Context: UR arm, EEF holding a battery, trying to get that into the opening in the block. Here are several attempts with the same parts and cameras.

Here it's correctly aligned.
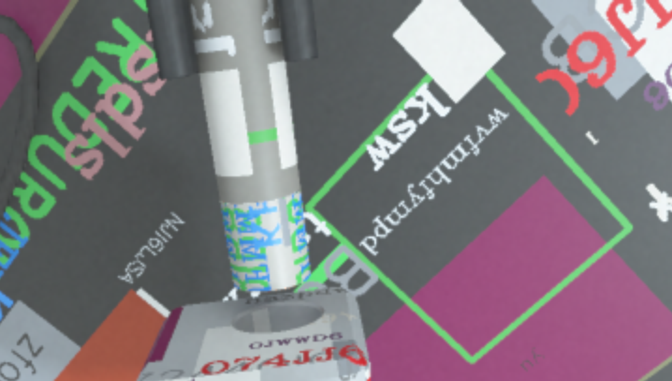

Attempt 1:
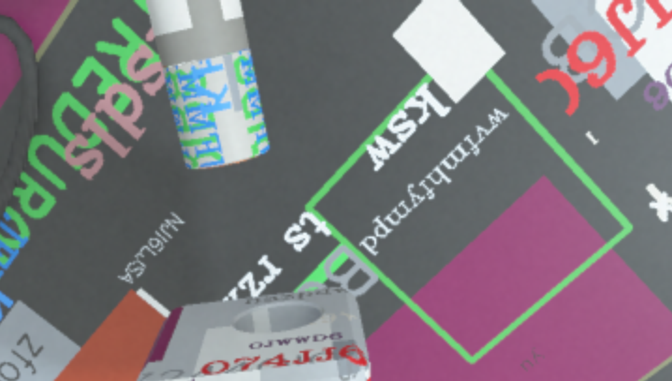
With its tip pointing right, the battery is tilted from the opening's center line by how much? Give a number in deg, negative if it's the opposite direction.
4
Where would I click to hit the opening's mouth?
(277, 316)
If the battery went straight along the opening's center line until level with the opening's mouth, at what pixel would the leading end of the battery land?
(254, 326)

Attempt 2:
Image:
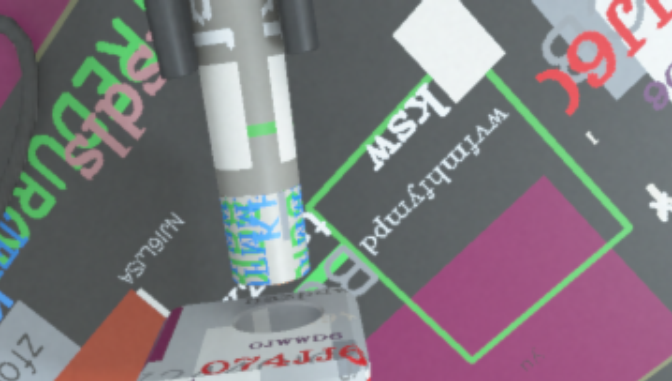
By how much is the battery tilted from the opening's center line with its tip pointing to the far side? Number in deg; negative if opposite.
0
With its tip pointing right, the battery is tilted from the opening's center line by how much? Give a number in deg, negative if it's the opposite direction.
0
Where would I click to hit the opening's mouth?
(277, 316)
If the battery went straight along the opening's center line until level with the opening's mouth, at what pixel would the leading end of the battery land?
(277, 316)

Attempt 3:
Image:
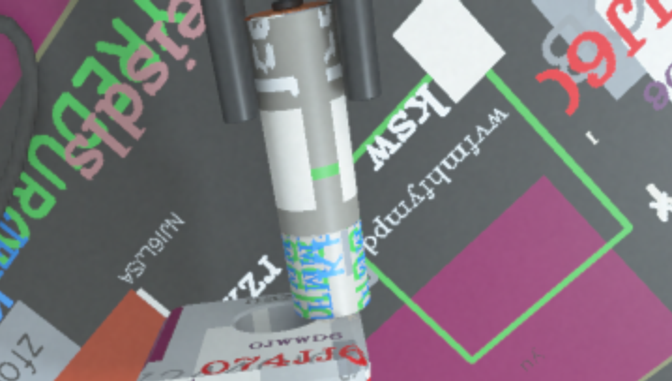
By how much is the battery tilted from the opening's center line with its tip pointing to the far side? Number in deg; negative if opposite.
4
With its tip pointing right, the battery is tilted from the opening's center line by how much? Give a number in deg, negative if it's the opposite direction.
2
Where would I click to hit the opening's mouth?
(277, 316)
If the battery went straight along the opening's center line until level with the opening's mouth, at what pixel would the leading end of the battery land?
(332, 308)

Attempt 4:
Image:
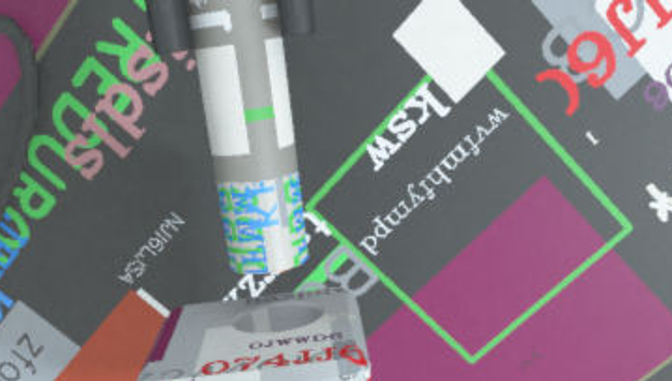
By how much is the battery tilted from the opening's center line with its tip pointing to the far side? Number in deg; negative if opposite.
0
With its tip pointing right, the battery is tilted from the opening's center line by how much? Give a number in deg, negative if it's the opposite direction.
0
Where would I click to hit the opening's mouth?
(277, 316)
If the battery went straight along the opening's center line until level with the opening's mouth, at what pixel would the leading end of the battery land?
(277, 318)
